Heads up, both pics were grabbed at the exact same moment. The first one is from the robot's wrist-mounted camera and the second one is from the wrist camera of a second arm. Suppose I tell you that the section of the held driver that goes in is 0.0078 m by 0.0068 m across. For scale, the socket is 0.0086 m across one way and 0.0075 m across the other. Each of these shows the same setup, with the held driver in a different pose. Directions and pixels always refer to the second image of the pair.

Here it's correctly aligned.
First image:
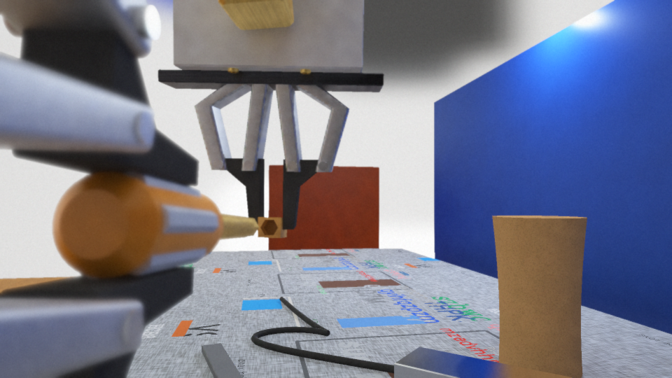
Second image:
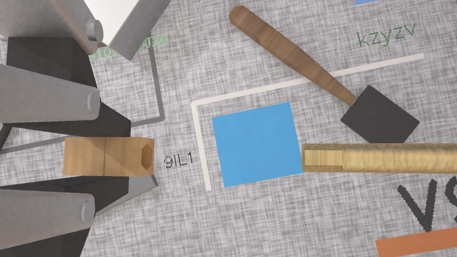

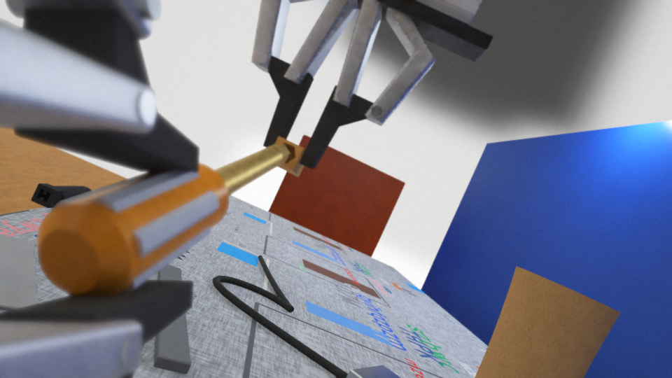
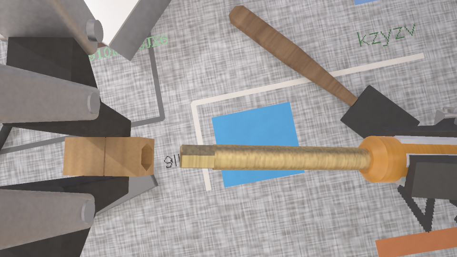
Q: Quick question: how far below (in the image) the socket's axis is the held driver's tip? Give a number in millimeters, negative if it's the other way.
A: 0

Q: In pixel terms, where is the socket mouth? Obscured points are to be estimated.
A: [147, 156]

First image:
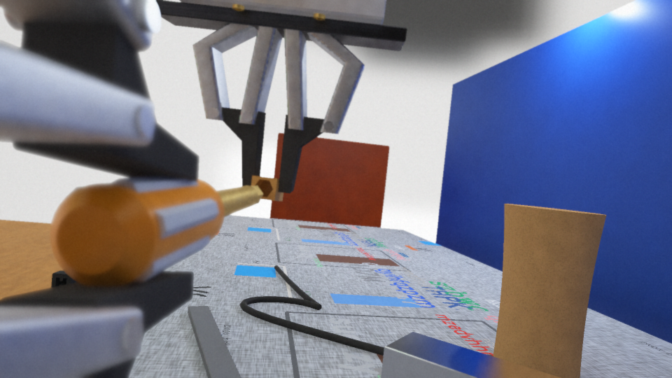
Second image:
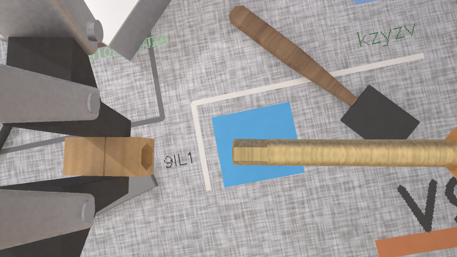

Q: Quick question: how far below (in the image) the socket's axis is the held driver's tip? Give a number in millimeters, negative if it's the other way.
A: -1

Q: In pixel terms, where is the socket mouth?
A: [147, 156]

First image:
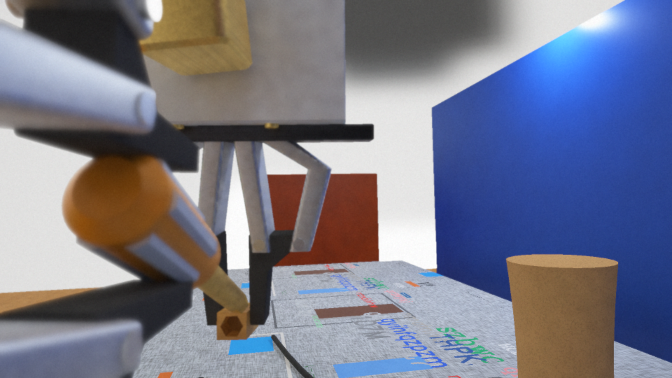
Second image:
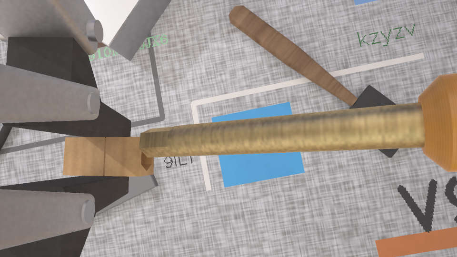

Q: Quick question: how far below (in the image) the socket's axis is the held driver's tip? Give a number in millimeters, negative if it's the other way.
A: -4

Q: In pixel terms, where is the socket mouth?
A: [147, 156]

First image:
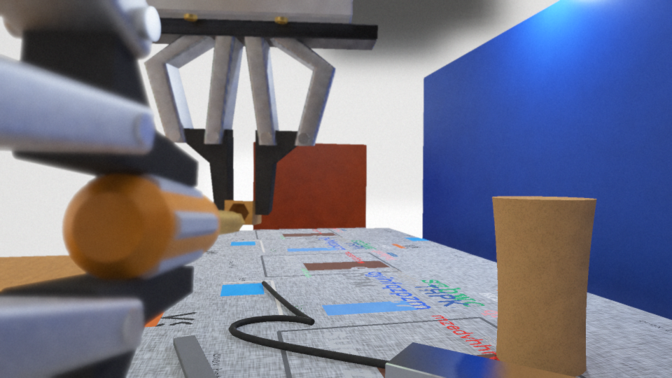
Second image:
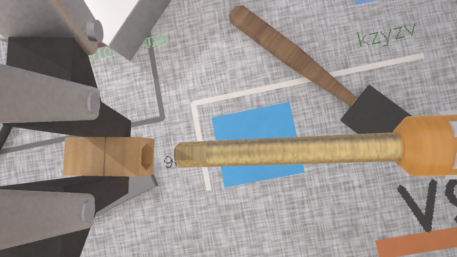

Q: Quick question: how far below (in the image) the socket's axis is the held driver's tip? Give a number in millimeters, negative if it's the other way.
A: -1

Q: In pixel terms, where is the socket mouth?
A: [147, 156]

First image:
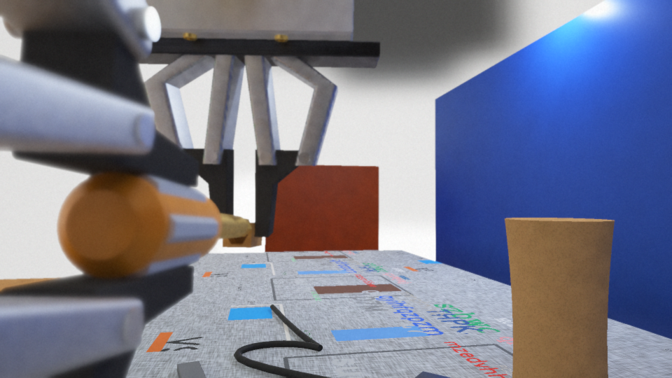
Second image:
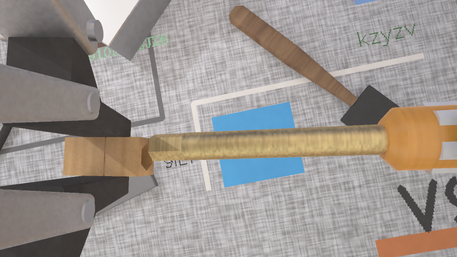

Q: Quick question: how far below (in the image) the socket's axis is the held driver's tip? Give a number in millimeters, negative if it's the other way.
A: -3

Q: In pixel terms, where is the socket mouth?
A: [147, 156]
